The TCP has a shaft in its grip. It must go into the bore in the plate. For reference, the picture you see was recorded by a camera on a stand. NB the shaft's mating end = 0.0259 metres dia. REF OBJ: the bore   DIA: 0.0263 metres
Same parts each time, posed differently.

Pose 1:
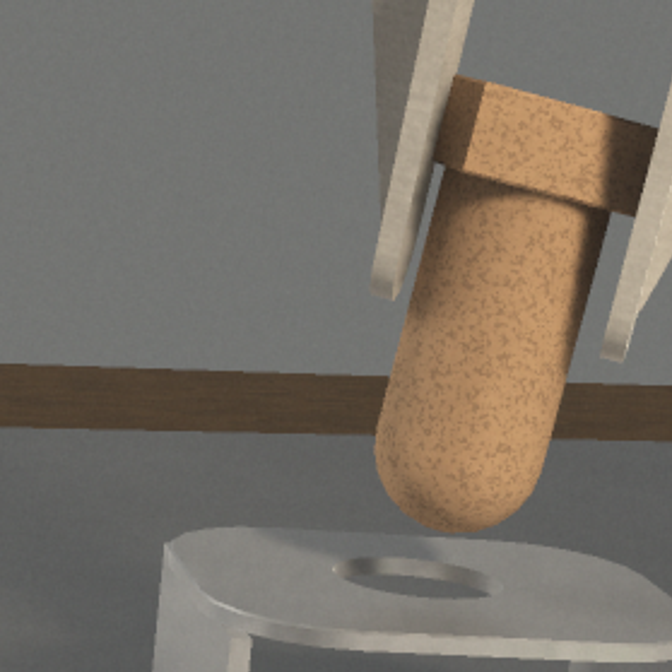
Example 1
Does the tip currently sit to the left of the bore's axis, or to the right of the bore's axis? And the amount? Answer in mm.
2.2 mm right
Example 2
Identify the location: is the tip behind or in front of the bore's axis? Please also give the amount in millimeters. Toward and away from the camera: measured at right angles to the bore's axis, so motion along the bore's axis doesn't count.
0.7 mm behind
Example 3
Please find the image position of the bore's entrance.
(418, 577)
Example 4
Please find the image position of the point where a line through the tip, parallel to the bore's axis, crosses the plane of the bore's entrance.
(432, 578)
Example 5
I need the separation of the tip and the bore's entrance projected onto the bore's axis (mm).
7.9

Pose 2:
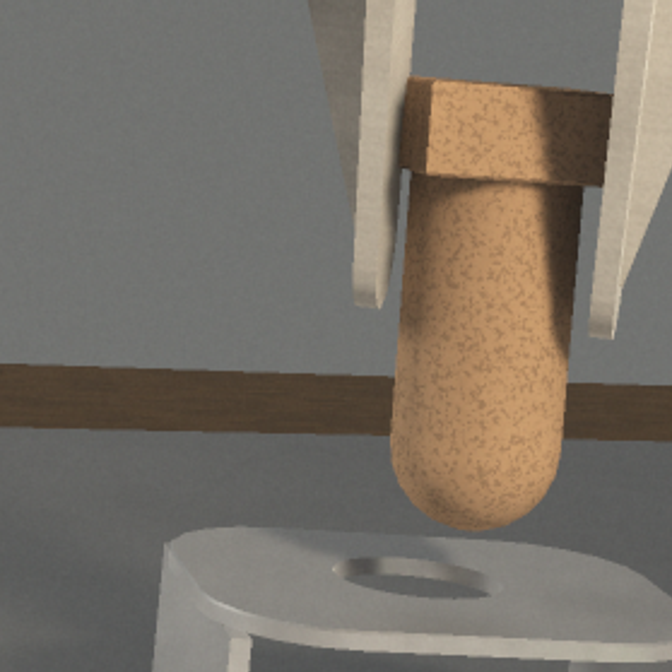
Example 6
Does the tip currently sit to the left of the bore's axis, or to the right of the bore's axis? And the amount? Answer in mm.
6.8 mm right
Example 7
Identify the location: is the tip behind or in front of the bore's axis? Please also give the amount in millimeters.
0.6 mm in front
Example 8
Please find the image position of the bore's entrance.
(418, 577)
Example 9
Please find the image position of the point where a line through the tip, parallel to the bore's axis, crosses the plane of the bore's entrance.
(462, 583)
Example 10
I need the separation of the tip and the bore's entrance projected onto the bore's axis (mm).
8.8

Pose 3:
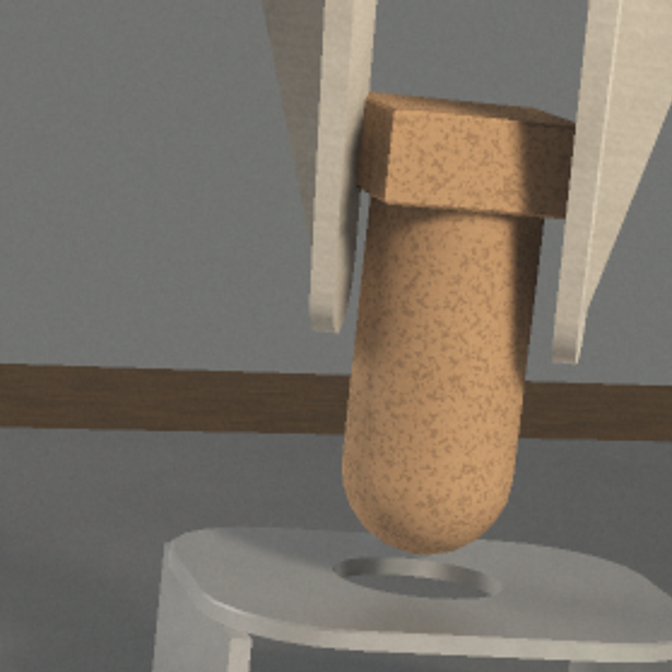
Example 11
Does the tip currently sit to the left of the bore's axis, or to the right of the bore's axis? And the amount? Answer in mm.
0.4 mm left
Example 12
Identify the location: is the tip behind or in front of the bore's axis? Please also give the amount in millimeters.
3.3 mm in front
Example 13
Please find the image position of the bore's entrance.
(418, 577)
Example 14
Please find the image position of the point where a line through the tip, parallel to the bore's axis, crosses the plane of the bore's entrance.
(414, 582)
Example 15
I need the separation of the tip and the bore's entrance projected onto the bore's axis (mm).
4.9

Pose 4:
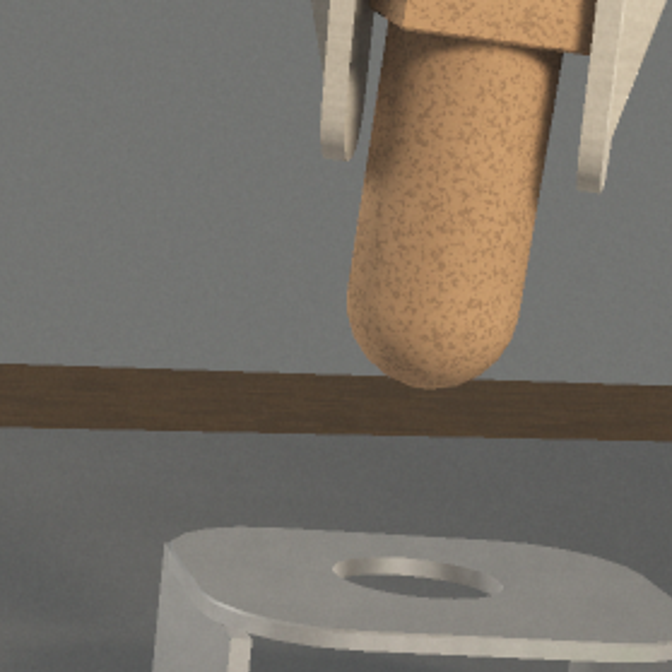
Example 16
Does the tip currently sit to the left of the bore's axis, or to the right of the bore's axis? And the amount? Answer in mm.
3.1 mm left
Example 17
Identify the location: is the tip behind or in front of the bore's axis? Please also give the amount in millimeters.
0.4 mm in front
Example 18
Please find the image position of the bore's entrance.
(418, 577)
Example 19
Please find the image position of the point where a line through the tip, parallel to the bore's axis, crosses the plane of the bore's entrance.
(398, 575)
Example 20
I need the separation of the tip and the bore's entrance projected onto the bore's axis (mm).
29.8
